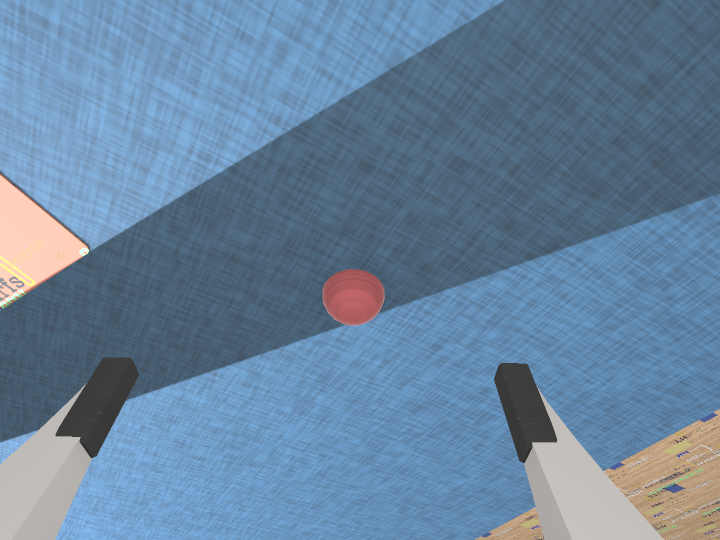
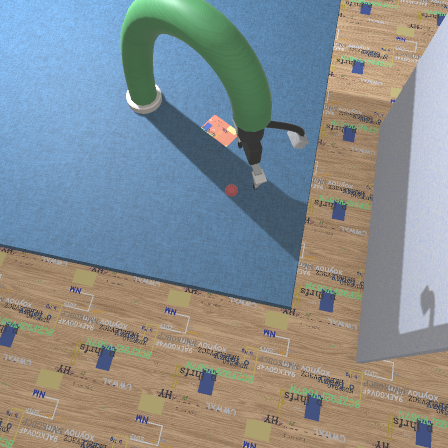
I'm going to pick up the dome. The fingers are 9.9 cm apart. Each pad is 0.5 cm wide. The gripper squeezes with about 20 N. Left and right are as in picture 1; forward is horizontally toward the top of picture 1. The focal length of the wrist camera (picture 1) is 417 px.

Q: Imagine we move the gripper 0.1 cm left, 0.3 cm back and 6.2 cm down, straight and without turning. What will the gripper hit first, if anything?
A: Nothing

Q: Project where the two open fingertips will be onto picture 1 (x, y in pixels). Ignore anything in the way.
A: [203, 247] and [452, 251]

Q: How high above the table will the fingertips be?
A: 1.6 cm

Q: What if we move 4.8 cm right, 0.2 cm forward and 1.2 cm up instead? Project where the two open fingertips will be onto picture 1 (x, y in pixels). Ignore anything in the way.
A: [307, 399] and [702, 404]
